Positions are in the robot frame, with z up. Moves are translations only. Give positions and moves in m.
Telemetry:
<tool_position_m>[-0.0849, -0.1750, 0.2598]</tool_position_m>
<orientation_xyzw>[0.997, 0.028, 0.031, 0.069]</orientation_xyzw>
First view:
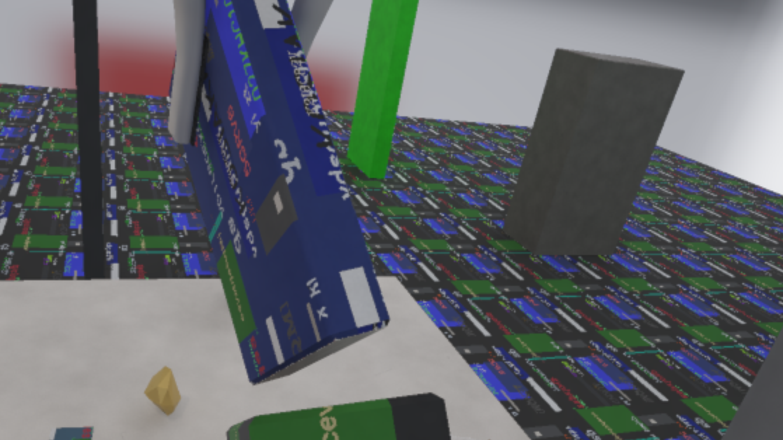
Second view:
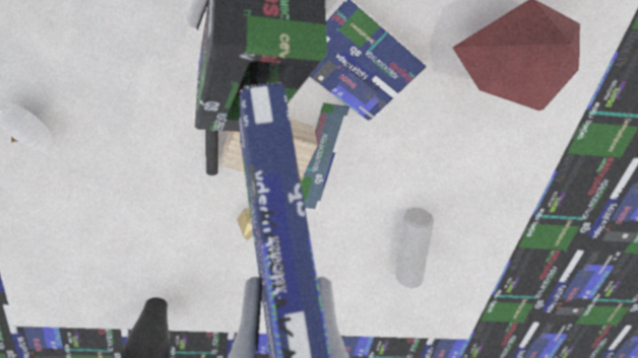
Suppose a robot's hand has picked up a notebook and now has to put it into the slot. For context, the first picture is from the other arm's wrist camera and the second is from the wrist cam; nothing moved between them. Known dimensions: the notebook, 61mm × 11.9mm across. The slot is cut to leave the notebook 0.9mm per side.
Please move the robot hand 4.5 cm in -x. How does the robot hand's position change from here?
[-0.0450, 0.0000, 0.0000]
